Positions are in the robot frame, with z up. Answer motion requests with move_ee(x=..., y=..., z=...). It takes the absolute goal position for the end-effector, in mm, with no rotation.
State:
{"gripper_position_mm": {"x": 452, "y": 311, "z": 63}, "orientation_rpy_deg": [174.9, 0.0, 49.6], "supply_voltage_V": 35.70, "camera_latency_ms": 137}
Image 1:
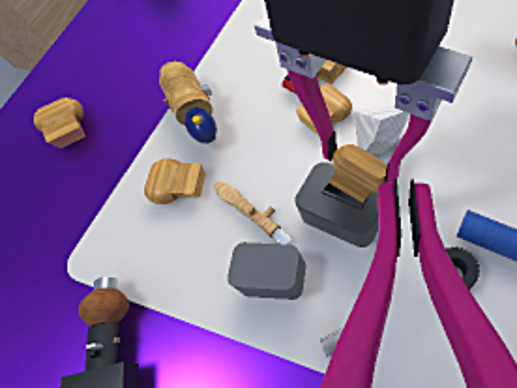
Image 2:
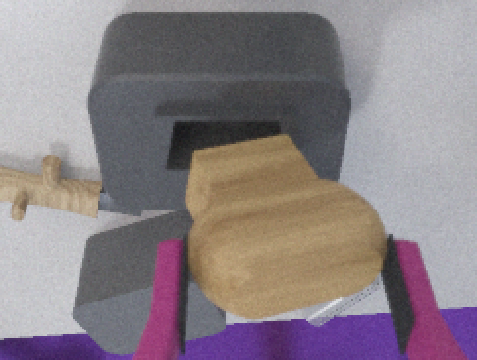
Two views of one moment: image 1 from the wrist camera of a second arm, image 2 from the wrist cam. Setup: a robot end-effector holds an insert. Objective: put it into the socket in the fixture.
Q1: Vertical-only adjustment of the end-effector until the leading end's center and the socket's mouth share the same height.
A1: move_ee(x=452, y=311, z=57)
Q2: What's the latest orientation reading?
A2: [174.9, 0.0, 49.6]
